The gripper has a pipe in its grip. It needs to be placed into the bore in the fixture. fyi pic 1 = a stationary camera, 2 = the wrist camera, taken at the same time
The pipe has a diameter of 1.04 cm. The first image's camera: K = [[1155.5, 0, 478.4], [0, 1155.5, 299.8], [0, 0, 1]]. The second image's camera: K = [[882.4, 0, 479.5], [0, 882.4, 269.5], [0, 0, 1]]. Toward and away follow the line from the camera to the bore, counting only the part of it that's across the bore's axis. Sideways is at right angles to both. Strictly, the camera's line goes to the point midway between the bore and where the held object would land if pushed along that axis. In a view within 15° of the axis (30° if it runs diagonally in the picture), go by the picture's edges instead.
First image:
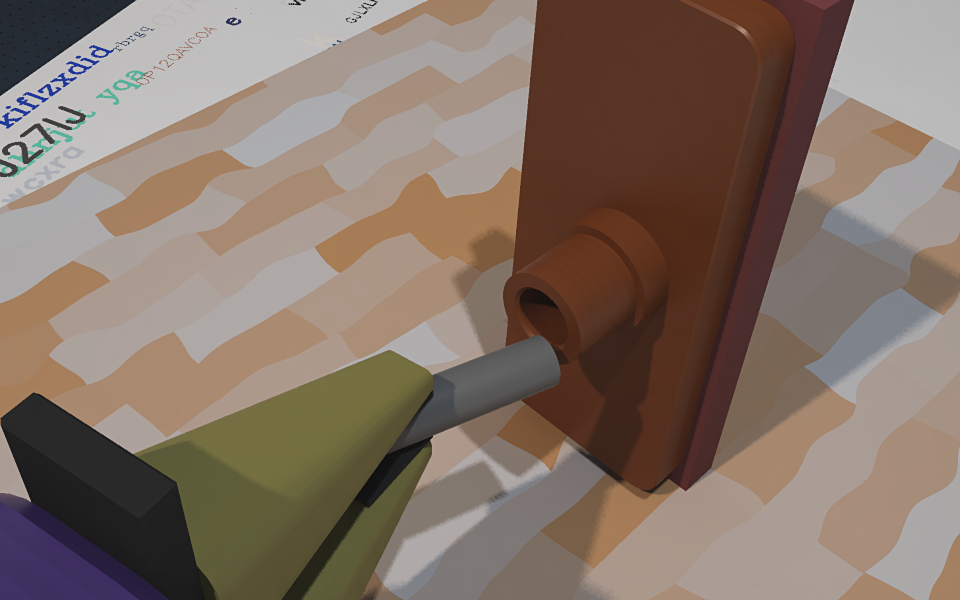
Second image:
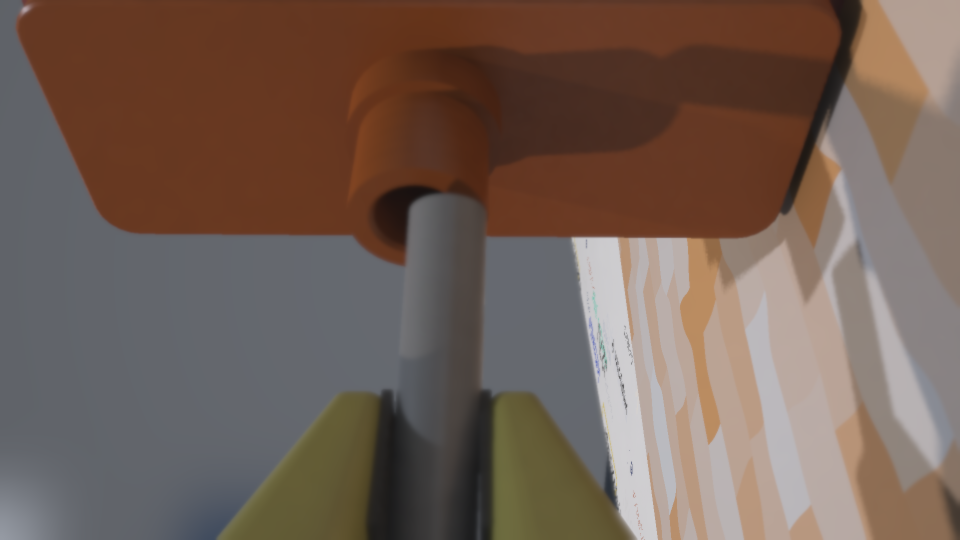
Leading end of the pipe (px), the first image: [545, 360]
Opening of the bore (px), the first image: [540, 319]
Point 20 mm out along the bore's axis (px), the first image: [467, 372]
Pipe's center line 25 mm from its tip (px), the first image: [430, 406]
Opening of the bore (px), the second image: [417, 220]
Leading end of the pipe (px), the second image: [448, 214]
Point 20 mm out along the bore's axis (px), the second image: [408, 332]
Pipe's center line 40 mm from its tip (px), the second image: [433, 515]
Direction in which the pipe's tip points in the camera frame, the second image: [0.03, -0.90, 0.44]
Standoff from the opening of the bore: 3.9 mm
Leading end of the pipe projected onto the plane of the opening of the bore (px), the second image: [449, 194]
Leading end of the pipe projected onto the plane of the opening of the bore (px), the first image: [558, 350]

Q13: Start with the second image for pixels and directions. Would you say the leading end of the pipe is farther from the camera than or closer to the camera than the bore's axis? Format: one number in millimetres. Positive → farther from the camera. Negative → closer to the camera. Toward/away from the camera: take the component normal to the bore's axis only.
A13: -5.6

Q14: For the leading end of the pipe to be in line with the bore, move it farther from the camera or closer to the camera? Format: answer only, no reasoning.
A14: Farther

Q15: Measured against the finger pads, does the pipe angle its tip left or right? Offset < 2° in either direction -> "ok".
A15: ok

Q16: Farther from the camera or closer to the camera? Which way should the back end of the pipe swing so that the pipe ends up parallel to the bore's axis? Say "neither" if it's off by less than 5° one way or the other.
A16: Closer

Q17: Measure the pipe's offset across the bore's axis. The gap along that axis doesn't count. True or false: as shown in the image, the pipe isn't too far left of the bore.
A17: True
